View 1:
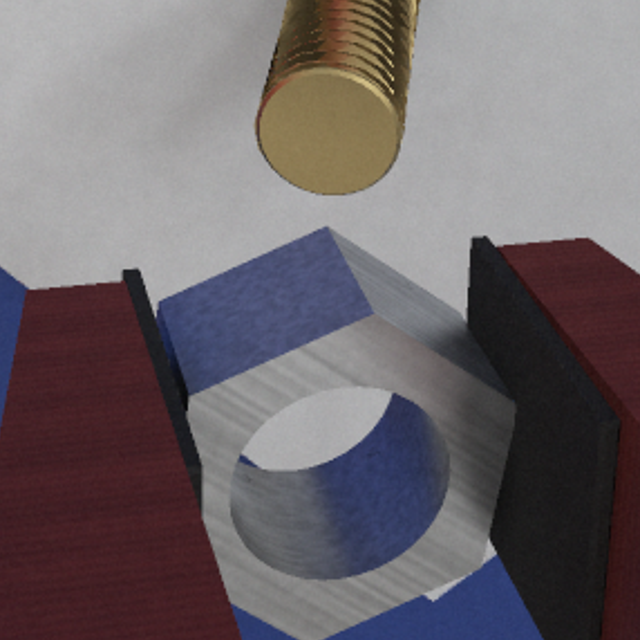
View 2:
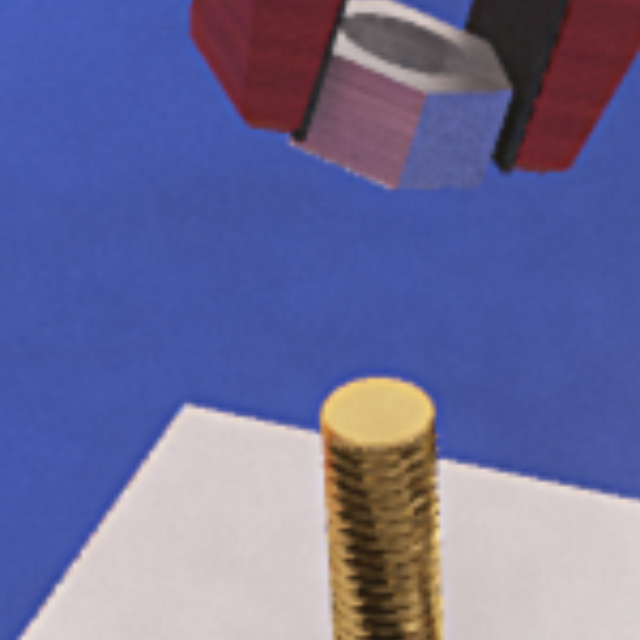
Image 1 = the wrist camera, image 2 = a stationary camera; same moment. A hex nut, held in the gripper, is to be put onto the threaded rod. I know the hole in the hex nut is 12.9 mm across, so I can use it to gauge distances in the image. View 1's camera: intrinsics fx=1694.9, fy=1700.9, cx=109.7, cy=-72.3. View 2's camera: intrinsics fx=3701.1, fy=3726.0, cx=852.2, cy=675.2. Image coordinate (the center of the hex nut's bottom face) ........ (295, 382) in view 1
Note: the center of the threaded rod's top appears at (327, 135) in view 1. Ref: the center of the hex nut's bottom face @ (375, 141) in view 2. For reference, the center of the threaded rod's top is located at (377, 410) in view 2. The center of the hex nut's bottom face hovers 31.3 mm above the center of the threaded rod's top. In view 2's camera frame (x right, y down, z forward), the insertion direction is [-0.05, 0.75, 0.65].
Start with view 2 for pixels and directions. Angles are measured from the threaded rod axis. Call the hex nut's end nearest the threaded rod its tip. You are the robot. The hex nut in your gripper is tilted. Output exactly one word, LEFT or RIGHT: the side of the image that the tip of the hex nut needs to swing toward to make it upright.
RIGHT
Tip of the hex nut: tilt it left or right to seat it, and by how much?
Right by 19°
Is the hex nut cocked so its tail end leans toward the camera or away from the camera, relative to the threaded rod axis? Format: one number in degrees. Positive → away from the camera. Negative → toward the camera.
10
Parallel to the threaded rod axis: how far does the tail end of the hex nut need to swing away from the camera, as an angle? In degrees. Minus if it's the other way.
-10
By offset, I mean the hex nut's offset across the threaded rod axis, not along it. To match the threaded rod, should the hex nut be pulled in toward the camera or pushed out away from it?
Pulled in
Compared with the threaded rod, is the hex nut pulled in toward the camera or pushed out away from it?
Pushed out
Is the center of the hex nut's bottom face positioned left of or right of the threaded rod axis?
Right
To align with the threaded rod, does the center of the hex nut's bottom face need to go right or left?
Left
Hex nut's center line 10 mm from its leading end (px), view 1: (339, 483)
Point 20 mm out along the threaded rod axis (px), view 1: (298, 281)
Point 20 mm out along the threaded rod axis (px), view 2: (369, 245)
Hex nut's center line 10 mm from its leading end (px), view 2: (405, 46)
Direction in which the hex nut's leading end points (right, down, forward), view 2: [-0.34, 0.83, 0.44]
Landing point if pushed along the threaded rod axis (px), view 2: (387, 405)
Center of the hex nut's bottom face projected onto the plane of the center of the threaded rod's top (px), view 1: (342, 131)
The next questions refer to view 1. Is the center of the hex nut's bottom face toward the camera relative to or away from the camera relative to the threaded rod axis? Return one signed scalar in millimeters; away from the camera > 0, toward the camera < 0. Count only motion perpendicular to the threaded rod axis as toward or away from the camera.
-1
